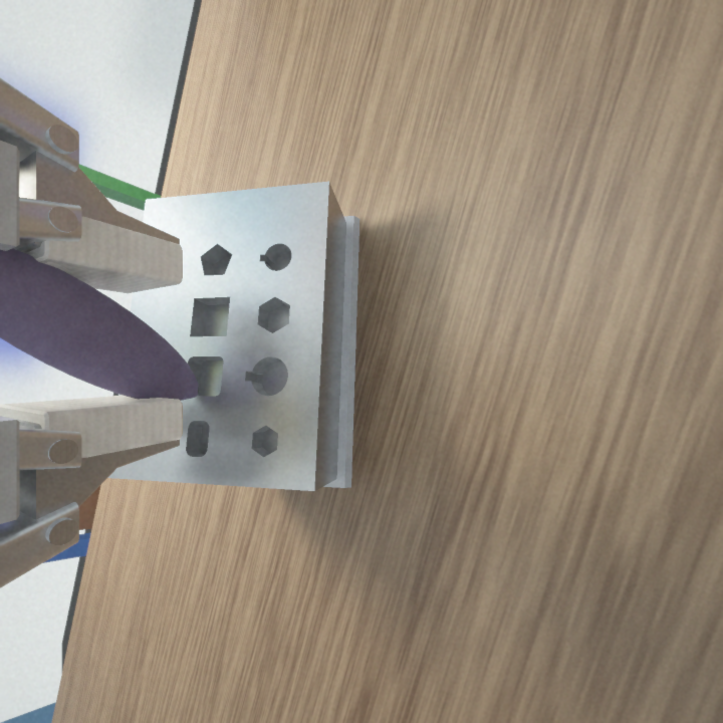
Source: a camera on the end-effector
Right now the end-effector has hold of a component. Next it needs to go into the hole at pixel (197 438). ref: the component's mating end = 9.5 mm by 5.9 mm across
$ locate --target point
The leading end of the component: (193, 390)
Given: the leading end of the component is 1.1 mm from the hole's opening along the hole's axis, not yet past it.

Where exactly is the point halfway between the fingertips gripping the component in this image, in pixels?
(153, 343)

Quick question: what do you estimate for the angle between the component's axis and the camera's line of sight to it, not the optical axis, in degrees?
44°

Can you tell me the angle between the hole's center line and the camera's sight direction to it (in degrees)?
34°

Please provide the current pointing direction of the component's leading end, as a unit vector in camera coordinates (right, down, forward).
[0.25, 0.42, 0.87]

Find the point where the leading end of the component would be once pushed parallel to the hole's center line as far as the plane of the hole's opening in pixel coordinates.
(195, 390)

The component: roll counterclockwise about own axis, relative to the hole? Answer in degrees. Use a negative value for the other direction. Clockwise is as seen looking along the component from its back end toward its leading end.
14

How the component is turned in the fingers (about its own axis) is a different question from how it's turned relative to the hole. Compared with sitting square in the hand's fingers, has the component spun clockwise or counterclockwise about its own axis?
counterclockwise

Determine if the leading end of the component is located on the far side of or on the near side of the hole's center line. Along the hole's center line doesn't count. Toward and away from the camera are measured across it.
far side

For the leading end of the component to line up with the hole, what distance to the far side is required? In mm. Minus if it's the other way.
-2.8

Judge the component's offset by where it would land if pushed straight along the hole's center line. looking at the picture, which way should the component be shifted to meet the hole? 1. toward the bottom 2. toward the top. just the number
1

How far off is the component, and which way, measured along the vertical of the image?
14.4 mm toward the top

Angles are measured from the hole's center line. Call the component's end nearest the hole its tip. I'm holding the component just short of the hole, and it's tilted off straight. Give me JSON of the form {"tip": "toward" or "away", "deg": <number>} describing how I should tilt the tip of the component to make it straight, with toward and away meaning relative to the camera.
{"tip": "away", "deg": 5}

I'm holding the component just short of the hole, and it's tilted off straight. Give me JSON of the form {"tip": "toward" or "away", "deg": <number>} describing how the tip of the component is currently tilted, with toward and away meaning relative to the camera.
{"tip": "toward", "deg": 5}

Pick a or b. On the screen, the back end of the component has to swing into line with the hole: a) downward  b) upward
a

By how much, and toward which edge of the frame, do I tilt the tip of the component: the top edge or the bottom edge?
15° toward the top edge

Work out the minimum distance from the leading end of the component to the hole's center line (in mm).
14.7 mm
